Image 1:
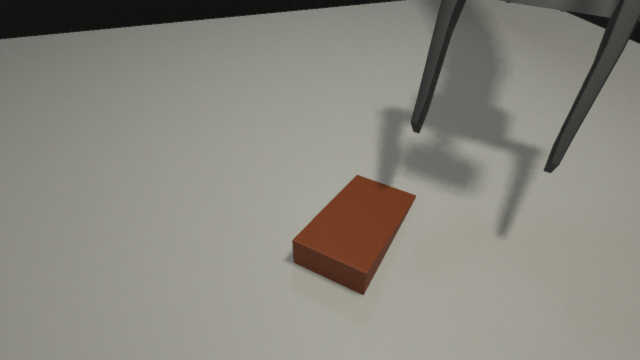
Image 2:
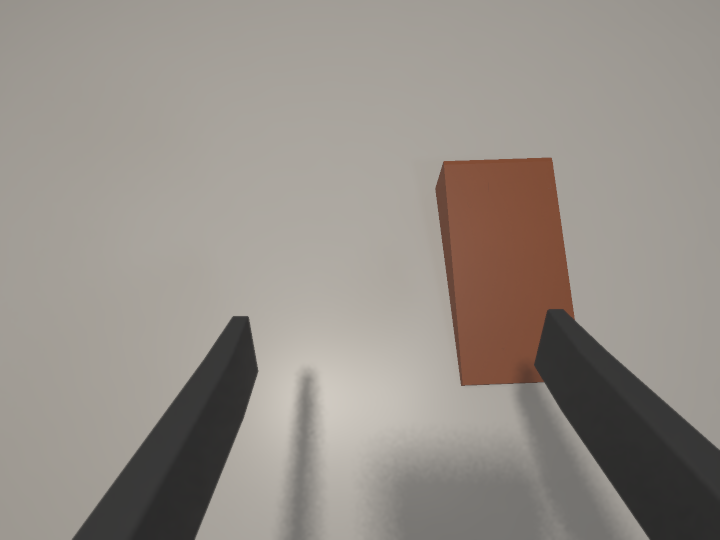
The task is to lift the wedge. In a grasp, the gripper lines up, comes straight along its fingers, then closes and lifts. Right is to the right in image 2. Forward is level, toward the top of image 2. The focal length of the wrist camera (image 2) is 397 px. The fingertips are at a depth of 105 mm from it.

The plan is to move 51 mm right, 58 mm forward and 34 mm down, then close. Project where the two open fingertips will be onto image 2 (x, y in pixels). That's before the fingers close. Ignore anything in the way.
(419, 216) and (609, 212)

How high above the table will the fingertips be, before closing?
29 mm

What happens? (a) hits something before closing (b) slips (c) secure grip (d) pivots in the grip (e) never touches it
e

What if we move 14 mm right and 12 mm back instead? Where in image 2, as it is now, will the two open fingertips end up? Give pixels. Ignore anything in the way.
(303, 393) and (602, 386)

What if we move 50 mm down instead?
(286, 371) and (486, 367)

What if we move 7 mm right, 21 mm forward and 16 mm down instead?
(293, 290) and (528, 285)

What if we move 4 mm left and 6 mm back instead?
(234, 367) and (526, 360)
